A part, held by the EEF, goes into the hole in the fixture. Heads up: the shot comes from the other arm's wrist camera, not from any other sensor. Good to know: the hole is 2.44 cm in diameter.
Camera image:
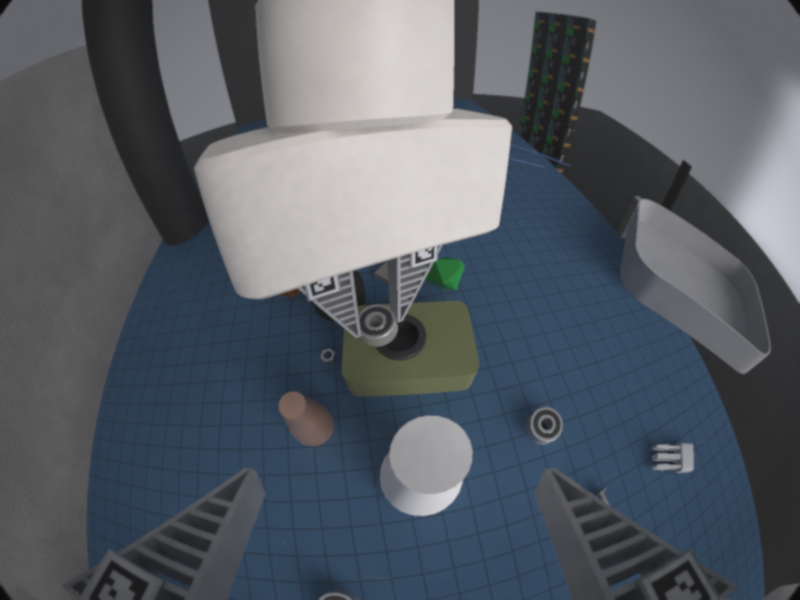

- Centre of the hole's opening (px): (399, 334)
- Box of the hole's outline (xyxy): [381, 319, 418, 350]
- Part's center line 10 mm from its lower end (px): (375, 320)
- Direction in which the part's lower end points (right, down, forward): [0.12, 0.58, 0.80]
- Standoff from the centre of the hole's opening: 10.0 mm
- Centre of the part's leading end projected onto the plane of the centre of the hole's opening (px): (379, 337)
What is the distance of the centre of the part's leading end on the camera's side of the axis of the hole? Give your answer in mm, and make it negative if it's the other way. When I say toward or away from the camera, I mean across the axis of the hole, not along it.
0.8
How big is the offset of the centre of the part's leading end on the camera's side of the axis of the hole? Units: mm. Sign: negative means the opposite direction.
0.8
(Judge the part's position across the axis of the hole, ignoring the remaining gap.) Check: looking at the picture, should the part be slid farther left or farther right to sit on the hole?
Farther right
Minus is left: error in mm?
-13.2 mm
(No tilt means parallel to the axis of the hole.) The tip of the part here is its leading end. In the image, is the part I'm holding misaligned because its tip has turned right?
Yes
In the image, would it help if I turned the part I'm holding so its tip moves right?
No
